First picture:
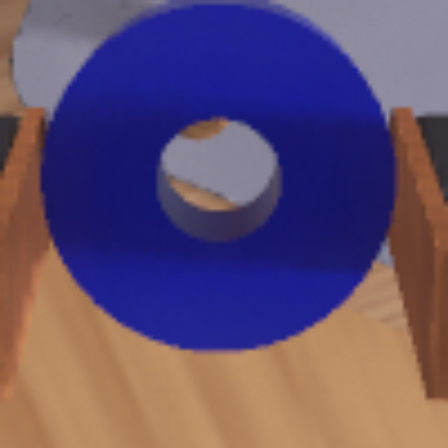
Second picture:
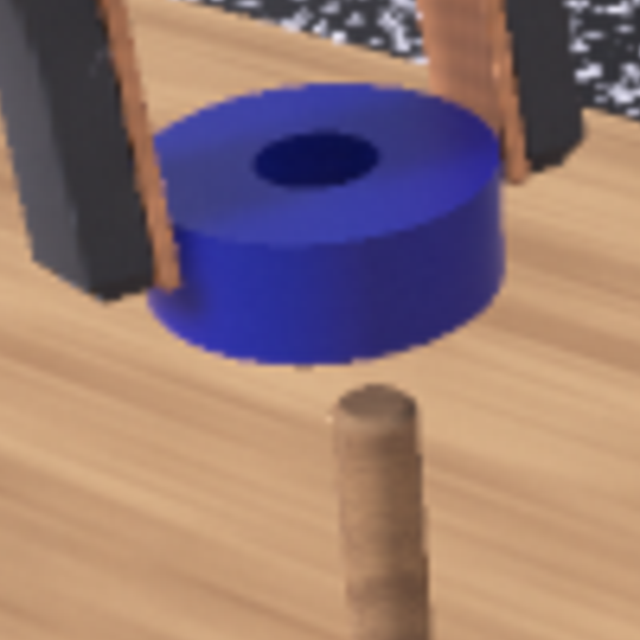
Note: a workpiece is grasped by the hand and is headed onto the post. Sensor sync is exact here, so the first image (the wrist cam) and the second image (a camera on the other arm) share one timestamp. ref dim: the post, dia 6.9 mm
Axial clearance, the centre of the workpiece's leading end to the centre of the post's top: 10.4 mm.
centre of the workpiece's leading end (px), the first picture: (219, 154)
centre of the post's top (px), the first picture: (197, 105)
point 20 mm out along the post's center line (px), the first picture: (193, 144)
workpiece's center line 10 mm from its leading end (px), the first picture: (218, 180)
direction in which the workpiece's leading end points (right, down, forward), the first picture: [0.01, -0.12, 0.99]
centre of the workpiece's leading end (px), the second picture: (326, 278)
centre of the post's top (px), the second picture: (373, 401)
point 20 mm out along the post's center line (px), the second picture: (356, 173)
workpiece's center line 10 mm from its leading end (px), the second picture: (316, 161)
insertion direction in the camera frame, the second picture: [0.05, 0.84, 0.55]
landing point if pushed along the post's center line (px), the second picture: (335, 394)
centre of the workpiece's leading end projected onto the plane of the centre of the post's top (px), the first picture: (219, 133)

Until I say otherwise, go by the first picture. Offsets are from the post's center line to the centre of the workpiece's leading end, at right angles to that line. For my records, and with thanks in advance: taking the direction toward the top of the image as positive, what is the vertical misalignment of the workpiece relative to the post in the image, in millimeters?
-2.7 mm

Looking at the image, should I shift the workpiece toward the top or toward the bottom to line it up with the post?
Shift it toward the top of the image.

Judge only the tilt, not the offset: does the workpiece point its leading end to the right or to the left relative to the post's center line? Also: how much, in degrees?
0°
